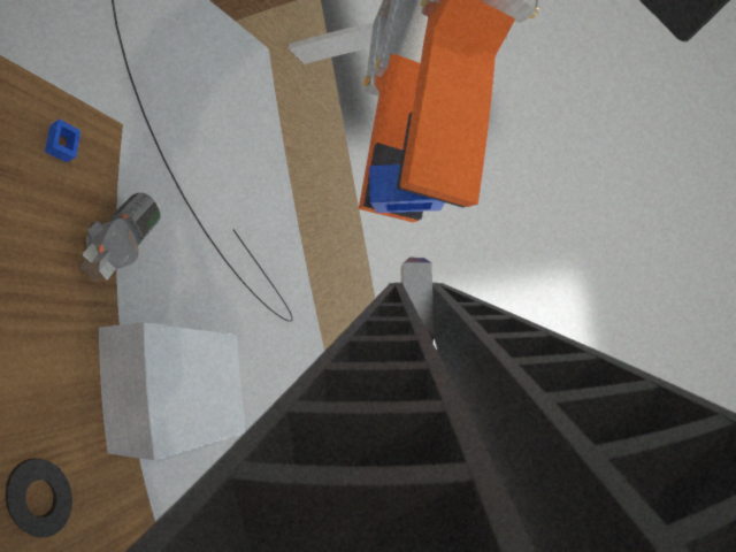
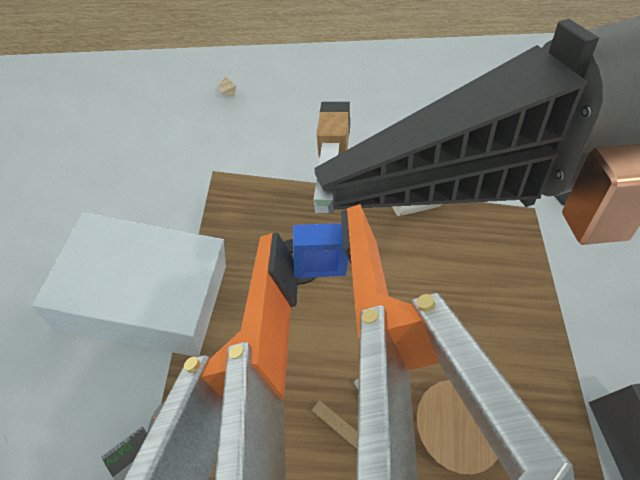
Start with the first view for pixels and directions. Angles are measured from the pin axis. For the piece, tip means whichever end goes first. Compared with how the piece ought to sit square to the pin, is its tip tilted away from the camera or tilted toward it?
Away from the camera

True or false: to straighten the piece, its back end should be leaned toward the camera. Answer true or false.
false

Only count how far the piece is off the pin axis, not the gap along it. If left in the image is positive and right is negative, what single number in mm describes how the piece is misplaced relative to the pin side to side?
+1.5 mm

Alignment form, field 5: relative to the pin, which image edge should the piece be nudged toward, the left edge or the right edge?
Right edge
